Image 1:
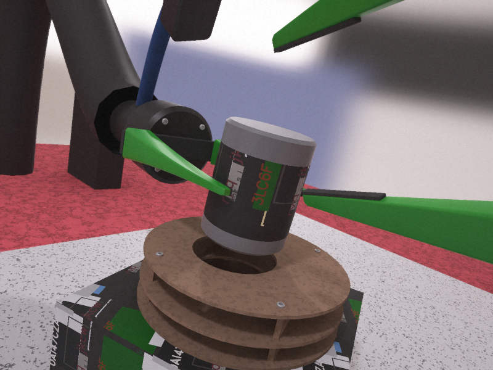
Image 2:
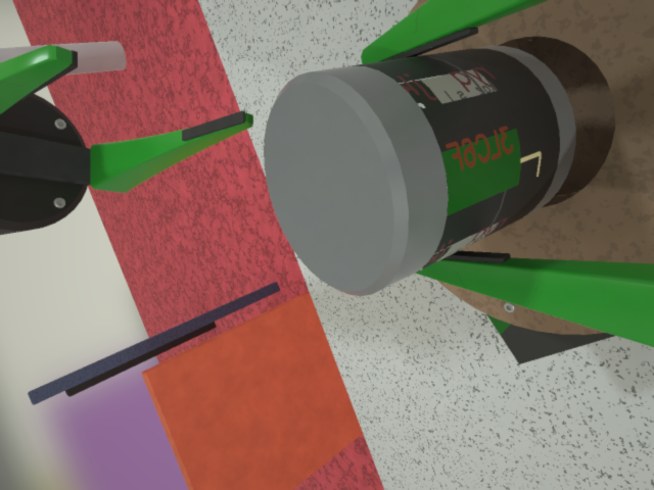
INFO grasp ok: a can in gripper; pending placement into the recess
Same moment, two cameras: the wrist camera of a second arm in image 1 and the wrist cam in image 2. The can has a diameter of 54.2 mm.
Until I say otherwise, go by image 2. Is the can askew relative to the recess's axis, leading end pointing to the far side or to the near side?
near side
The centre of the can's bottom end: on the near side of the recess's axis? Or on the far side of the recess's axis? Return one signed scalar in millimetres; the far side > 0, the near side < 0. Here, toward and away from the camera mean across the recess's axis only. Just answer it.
2.9
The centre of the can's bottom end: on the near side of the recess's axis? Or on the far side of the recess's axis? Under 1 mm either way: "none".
far side
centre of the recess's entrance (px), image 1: (235, 252)
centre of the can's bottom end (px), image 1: (242, 235)
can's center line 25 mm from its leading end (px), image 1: (252, 198)
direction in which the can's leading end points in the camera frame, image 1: [-0.25, 0.93, 0.27]
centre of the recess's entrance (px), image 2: (521, 128)
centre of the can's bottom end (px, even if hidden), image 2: (491, 137)
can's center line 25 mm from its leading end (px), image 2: (440, 154)
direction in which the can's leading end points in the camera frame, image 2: [0.79, -0.32, 0.52]
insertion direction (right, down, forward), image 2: [0.74, -0.31, 0.59]
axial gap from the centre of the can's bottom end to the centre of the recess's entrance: 13.4 mm
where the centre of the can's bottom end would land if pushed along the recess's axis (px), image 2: (513, 130)
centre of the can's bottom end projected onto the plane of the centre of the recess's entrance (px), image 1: (238, 254)
